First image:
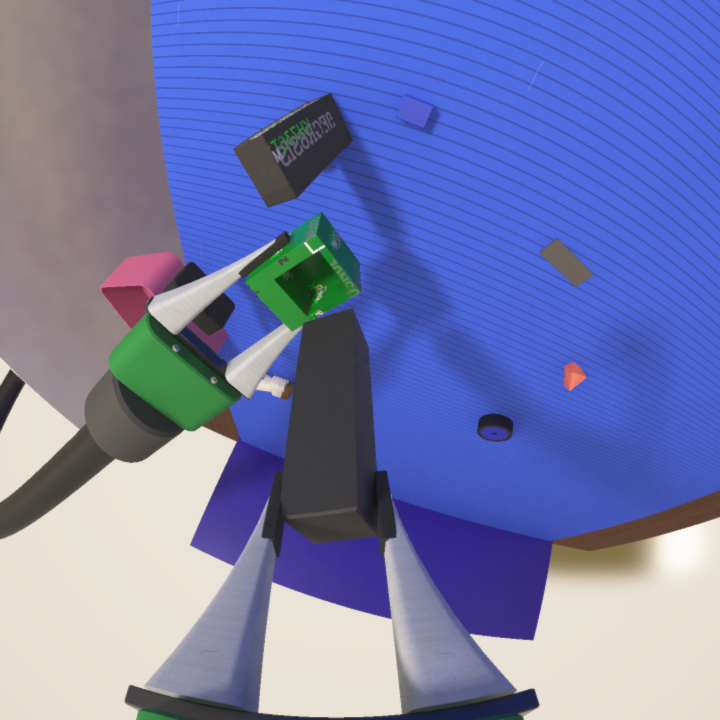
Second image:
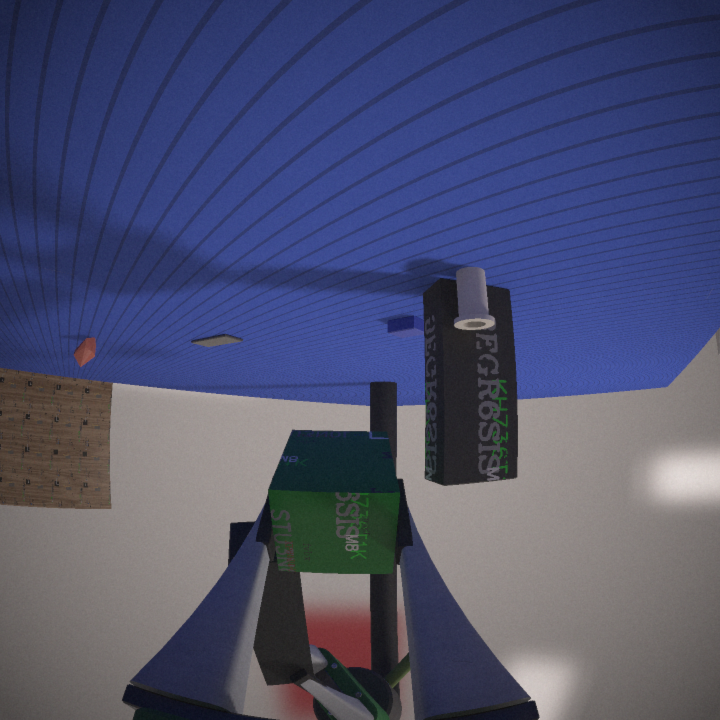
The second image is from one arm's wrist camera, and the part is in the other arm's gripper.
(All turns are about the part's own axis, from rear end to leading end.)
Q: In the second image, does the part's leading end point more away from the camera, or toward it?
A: toward
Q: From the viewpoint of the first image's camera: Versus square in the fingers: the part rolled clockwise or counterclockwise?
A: counterclockwise
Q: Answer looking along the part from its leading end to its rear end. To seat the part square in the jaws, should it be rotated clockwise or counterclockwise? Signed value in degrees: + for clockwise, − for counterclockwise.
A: -20
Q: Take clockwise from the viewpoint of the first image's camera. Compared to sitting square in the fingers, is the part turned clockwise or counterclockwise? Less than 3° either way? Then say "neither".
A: counterclockwise
